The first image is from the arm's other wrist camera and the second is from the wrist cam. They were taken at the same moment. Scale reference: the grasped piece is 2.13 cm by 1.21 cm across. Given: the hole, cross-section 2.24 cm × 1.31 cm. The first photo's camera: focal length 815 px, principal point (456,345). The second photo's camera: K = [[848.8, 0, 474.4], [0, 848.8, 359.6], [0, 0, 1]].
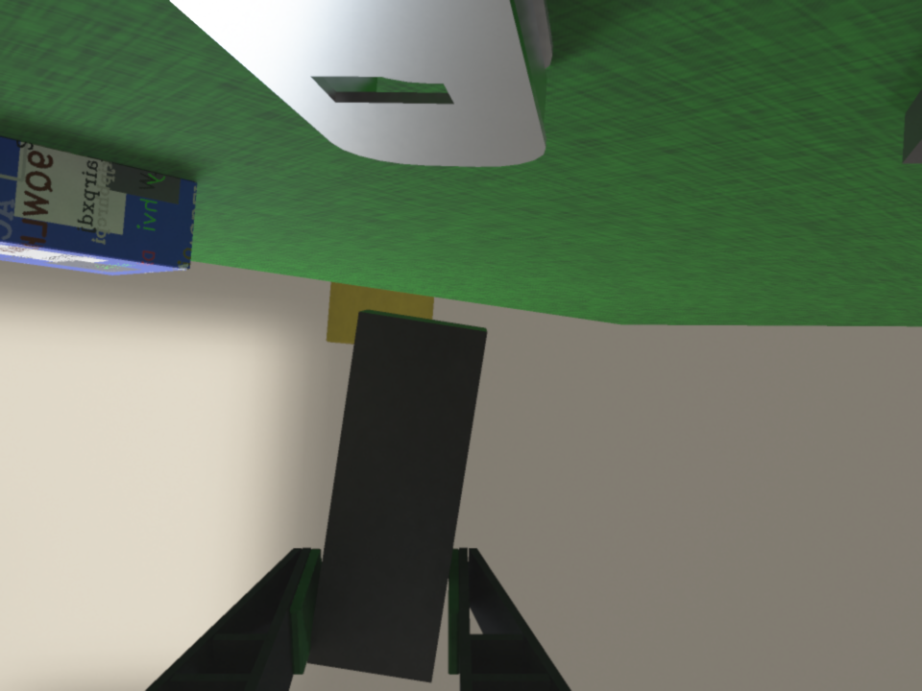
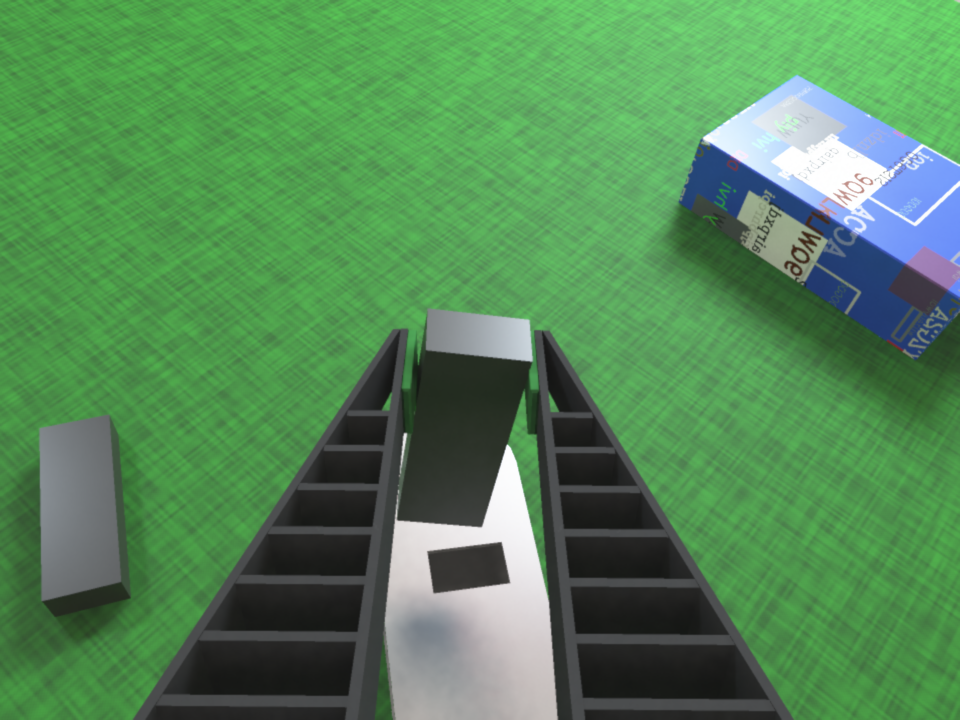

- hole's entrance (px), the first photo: (384,90)
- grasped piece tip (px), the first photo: (425,320)
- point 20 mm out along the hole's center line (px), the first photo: (375,204)
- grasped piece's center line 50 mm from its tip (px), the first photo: (381,601)
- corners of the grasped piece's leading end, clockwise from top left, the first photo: (358,311), (367,309), (486,327), (487,331)
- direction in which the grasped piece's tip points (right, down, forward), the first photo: [0.15, -0.99, -0.08]
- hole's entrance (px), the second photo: (468,567)
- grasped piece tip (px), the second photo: (440,503)
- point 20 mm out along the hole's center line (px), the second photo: (473,536)
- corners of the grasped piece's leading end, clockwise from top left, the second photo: (399,480), (481,487), (482,527), (396,520)
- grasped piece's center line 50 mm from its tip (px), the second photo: (471,368)
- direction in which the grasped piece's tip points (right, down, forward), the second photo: [-0.16, 0.69, 0.71]
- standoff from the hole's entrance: 39.4 mm
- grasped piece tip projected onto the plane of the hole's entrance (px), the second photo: (433,569)
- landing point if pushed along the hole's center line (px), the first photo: (442,92)
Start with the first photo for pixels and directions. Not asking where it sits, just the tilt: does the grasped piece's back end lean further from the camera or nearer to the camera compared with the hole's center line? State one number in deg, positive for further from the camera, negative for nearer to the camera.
6
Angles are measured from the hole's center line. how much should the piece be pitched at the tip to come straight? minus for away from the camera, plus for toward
-6°
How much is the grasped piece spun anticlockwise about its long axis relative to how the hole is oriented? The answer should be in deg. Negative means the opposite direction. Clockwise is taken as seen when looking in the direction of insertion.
-10
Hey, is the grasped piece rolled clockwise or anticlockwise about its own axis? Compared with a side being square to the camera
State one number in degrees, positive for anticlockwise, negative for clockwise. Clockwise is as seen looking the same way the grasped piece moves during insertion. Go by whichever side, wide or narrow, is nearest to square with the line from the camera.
3
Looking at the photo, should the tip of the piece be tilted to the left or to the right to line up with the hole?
To the left.
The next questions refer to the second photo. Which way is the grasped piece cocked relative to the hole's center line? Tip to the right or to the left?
left
